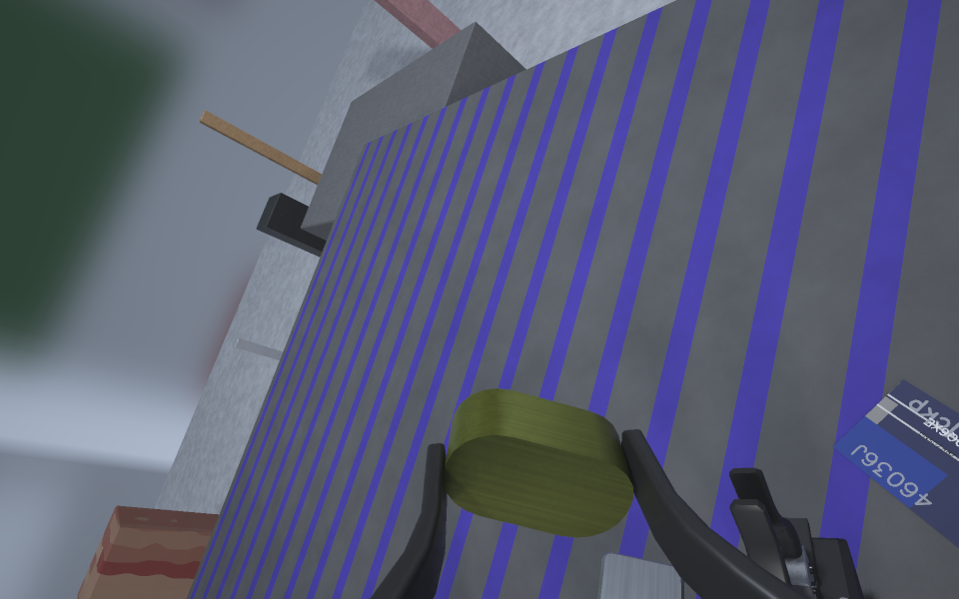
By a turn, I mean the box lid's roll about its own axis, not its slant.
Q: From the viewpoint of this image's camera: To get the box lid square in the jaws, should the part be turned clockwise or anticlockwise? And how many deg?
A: anticlockwise, 19 degrees
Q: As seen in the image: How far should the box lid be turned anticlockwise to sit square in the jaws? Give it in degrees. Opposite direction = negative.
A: 19
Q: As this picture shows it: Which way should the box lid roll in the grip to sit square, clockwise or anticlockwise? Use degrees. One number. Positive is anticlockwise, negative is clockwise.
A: 19
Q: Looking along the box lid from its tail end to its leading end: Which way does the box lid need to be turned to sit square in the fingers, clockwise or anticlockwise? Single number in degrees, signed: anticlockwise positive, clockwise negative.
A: 19
